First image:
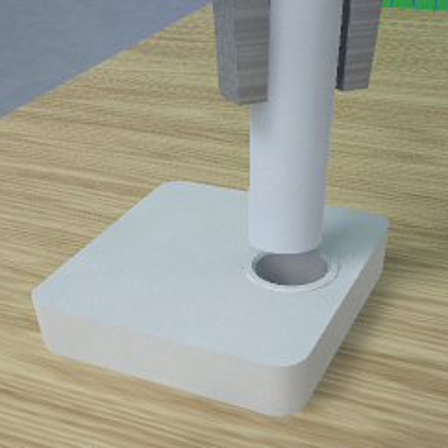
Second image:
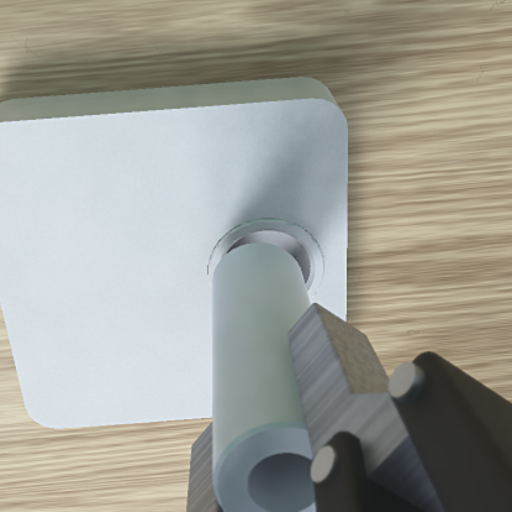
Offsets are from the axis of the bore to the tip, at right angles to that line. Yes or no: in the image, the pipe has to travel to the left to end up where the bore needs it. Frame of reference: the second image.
No
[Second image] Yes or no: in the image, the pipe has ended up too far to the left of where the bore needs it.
Yes
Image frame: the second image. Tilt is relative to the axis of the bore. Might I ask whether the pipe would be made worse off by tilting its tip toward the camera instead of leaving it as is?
No
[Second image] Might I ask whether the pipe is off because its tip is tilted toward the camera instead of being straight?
No
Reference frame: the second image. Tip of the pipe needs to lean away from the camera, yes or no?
No
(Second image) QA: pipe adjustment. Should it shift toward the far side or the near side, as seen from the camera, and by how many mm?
Far side, 2 mm
